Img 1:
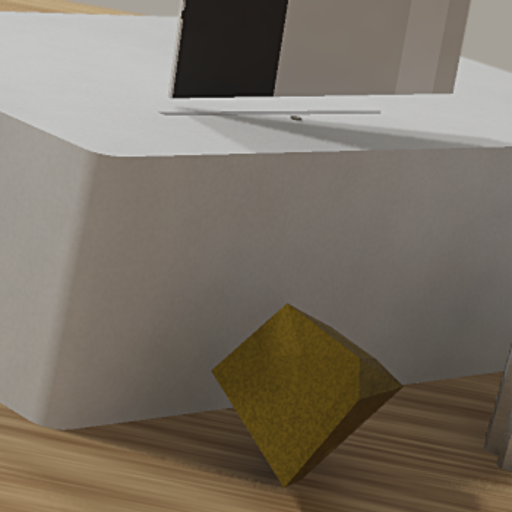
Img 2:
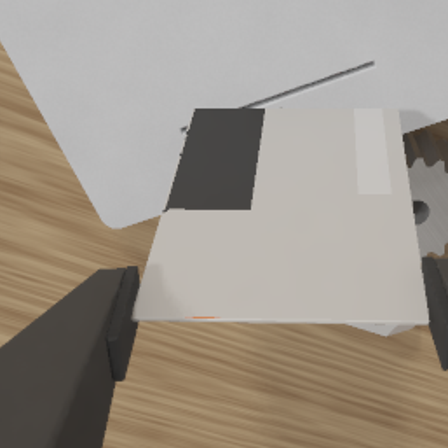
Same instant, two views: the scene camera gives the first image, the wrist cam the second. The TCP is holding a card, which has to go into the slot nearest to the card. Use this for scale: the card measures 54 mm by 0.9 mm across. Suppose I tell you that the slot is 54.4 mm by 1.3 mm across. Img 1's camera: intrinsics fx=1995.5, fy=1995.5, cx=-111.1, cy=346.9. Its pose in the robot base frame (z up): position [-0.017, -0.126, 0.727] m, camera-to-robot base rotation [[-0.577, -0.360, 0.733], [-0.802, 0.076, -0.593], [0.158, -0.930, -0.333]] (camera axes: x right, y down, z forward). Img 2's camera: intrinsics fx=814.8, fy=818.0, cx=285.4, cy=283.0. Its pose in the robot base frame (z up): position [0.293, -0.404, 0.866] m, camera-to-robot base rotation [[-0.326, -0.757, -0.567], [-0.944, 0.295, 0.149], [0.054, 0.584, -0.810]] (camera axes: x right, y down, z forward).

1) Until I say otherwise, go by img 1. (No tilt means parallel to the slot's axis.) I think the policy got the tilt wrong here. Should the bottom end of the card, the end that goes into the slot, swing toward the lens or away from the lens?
toward
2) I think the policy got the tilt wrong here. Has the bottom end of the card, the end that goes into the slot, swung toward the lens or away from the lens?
away
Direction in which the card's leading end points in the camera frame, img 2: [0.04, -0.61, 0.79]
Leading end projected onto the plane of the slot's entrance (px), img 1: (308, 117)
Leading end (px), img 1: (313, 95)
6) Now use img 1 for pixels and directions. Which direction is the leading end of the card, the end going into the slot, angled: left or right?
right
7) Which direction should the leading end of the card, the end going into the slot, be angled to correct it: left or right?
left
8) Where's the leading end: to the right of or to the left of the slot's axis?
Right
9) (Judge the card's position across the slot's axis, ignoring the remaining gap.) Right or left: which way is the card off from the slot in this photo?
It's off to the right.
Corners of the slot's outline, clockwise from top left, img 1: (165, 112), (377, 110), (383, 112), (171, 115)
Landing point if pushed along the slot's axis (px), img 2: (294, 103)
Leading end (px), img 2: (295, 109)
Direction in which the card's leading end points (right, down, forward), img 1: [-0.07, 0.92, 0.39]
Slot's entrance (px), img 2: (276, 98)
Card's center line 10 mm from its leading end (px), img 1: (323, 38)
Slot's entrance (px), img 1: (279, 112)
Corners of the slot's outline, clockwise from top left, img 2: (184, 128), (369, 63), (371, 67), (186, 132)
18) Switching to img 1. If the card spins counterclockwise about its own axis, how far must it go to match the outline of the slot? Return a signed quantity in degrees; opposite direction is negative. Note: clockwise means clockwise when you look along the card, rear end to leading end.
18
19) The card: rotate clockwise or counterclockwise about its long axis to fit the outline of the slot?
Counterclockwise
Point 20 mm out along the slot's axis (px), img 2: (279, 131)
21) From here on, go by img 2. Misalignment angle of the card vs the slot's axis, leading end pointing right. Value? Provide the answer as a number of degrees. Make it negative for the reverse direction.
6
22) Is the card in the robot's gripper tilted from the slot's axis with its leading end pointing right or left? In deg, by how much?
6 degrees right
